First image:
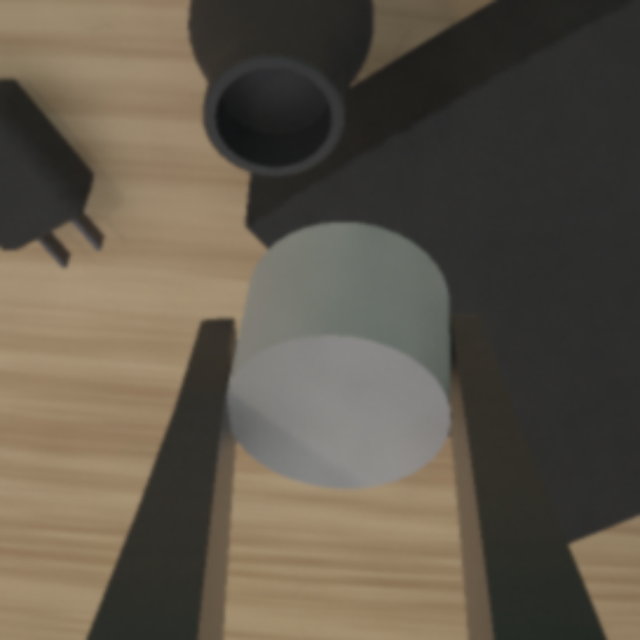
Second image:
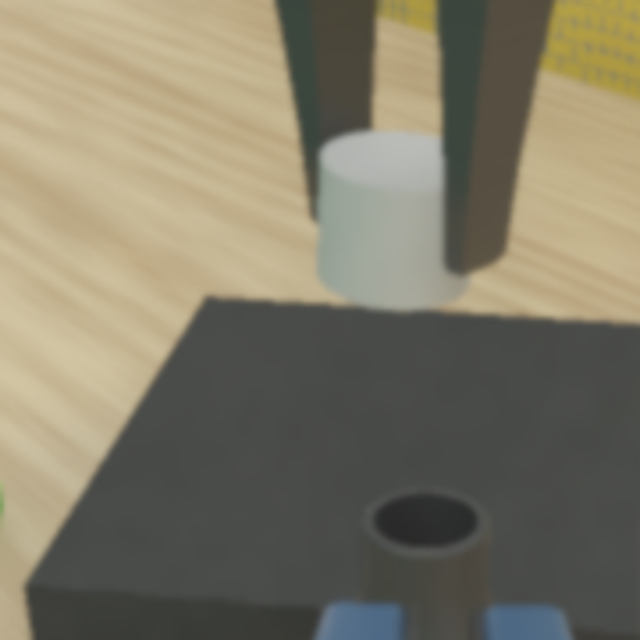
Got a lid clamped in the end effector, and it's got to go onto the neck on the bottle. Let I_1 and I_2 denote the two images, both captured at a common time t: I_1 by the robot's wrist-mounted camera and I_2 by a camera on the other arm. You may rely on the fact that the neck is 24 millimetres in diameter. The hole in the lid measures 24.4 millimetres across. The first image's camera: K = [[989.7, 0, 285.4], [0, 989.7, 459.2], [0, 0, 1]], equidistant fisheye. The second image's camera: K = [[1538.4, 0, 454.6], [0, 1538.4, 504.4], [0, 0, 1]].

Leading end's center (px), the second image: [393, 276]
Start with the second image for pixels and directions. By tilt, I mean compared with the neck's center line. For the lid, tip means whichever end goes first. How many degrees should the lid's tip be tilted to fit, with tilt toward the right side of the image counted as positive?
4°
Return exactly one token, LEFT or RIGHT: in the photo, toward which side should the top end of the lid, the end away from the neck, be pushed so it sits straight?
LEFT
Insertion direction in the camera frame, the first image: [0.03, -0.76, 0.65]
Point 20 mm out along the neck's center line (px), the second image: [427, 424]
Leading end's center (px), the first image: [348, 301]
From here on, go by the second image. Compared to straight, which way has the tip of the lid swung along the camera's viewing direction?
Away from the camera
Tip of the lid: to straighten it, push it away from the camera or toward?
Toward
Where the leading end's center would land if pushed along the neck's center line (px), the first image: [343, 135]
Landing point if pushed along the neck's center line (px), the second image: [393, 490]
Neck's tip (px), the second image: [426, 519]
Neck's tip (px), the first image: [273, 119]
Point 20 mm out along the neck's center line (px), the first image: [268, 183]
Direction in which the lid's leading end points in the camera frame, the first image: [0.11, -0.76, 0.64]
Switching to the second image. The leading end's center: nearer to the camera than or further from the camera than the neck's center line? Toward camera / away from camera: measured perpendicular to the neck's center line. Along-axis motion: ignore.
Further
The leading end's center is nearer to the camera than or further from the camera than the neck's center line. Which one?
Further
